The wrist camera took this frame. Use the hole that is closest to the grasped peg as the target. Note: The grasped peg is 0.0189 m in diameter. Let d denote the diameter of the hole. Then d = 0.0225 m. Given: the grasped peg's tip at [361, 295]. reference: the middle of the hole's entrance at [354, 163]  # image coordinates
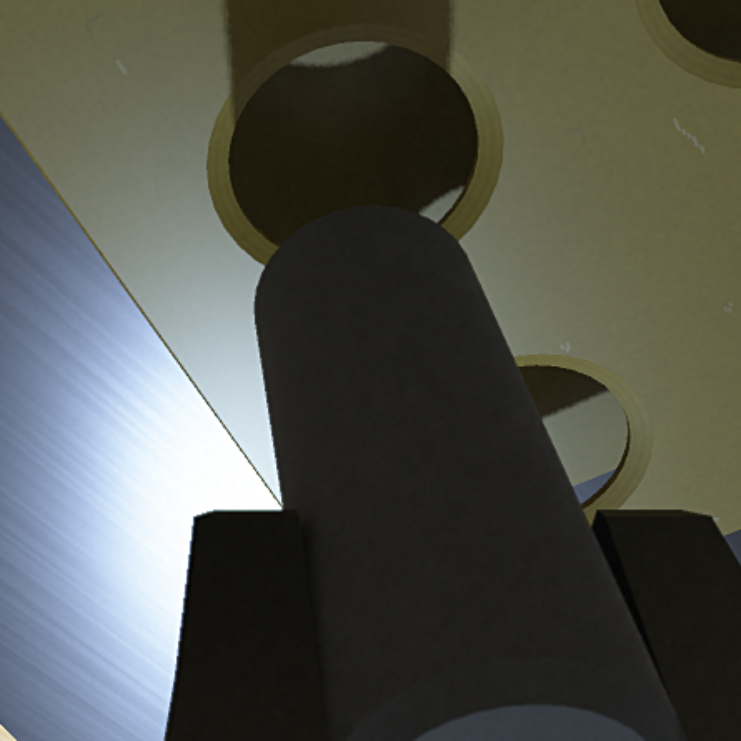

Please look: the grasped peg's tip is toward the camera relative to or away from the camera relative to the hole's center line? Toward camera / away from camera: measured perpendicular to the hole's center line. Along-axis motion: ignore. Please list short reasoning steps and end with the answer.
Tip at [361, 295], hole at [354, 163]
Gap along the axis ≈ 10.2 mm
Pushed straight in, it lands at [345, 234]
Its miss has a component of 66.6 px away from the camera
Scale that way ≈ 9.47 px/mm
Offset = 66.6 / 9.47 = 7.0 mm
So: Away
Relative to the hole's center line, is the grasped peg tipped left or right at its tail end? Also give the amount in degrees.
1° right
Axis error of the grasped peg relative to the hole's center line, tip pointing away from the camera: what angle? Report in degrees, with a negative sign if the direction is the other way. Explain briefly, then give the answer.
If it were straight, the grasped peg would be seen about 34° from end-on
It's seen about 32° from end-on
Its tail end leans 34 - 32 = 2° toward the camera, so its tip points away from the camera
So: +2
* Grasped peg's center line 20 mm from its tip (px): [403, 436]
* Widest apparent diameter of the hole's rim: 254 px
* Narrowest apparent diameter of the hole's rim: 219 px
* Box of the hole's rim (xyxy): [229, 46, 480, 268]
